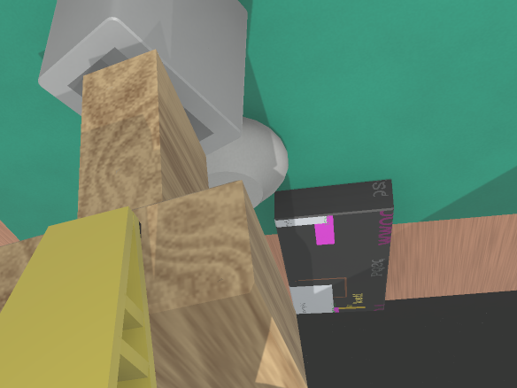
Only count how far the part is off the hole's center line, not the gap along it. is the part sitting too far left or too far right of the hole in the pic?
too far right
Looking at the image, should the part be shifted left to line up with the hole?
Yes
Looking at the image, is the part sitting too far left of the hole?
No
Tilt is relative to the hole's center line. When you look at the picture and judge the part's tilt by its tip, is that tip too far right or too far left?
The tip is too far left.
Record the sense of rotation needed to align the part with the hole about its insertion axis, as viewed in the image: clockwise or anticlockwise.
anticlockwise
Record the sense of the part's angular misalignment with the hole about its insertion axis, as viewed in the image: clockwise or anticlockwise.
clockwise
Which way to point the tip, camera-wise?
Toward the camera.
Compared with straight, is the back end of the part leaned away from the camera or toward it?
Toward the camera
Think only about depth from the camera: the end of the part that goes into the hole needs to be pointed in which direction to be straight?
Toward the camera
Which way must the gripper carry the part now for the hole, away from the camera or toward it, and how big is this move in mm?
Away from the camera, 6 mm.
